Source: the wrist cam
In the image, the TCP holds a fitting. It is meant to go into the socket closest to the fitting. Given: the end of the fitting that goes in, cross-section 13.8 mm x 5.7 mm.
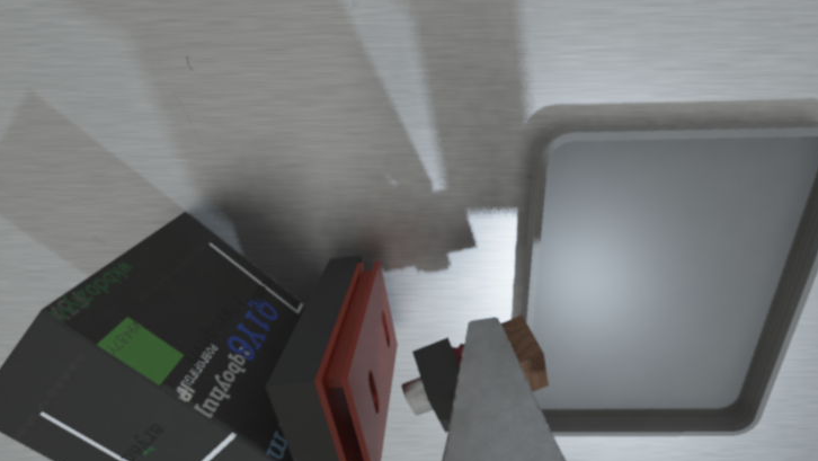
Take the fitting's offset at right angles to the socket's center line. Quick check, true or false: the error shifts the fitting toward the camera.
False
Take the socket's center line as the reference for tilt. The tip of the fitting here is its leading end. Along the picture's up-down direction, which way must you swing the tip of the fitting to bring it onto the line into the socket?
Upward
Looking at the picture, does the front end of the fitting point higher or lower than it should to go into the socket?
lower
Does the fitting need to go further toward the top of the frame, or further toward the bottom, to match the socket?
Further toward the top
